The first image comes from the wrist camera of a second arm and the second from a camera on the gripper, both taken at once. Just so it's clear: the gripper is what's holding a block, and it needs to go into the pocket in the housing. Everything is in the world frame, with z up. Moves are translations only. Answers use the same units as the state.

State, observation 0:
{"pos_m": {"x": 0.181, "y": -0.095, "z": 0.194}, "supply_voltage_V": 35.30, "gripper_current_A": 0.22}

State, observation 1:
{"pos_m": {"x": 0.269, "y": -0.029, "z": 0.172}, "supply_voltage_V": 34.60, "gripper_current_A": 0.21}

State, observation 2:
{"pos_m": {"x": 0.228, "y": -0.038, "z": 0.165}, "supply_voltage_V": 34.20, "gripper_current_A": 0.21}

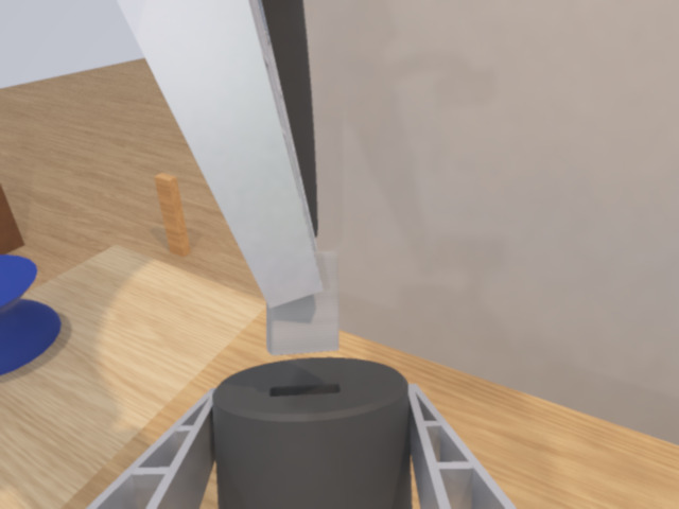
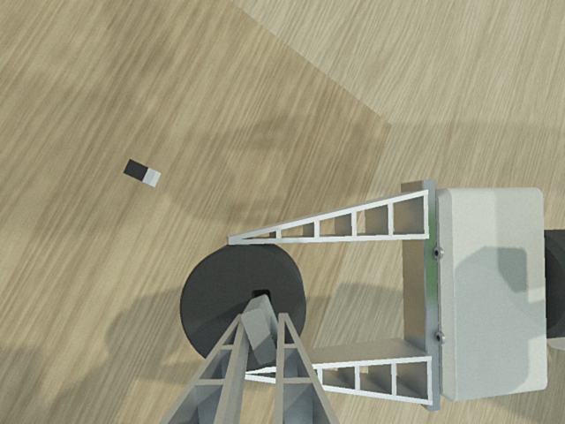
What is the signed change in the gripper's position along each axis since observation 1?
{"x": -0.041, "y": -0.009, "z": -0.007}
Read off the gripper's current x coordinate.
0.228
